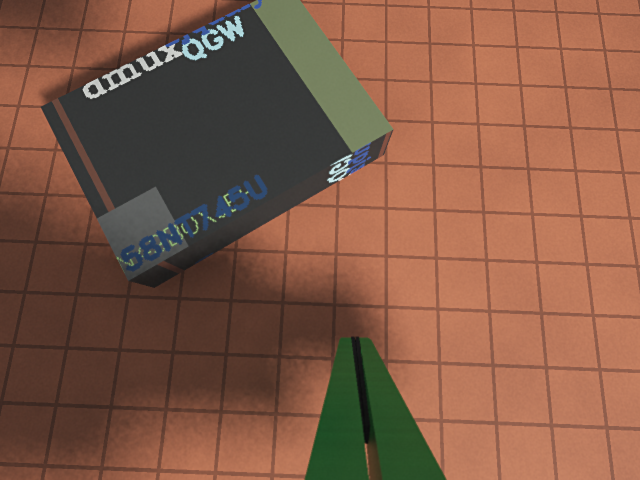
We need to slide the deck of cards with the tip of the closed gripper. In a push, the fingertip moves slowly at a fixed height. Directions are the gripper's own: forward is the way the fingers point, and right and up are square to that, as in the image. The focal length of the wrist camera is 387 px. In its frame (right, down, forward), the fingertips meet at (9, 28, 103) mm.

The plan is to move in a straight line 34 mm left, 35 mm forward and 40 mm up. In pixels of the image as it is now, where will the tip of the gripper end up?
(240, 159)

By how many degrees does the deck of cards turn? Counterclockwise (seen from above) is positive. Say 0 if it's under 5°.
0
